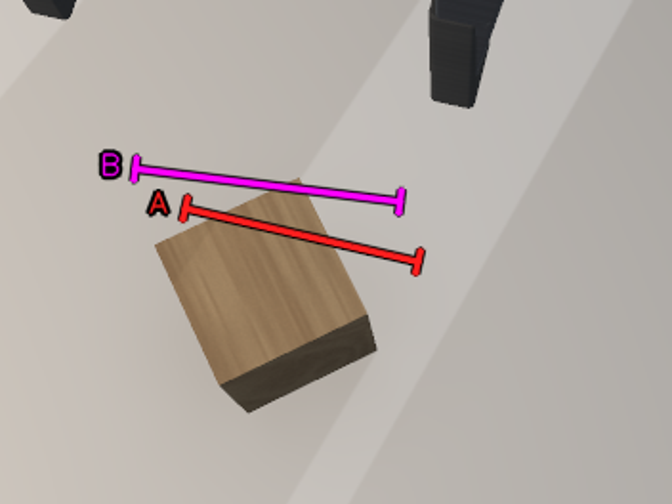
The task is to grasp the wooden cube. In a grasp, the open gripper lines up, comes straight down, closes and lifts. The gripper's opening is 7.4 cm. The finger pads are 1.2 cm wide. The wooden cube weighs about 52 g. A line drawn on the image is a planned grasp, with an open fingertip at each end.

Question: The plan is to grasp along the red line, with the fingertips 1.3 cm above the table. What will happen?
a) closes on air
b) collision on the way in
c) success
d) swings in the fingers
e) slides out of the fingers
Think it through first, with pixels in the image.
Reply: Open fingertips: (185, 208) and (418, 261)
Way in: clear.
The fingers overlap it by 3.1 cm from their tips.
They meet a corner or a slope.
That's too steep for friction to hold.
Answer: e
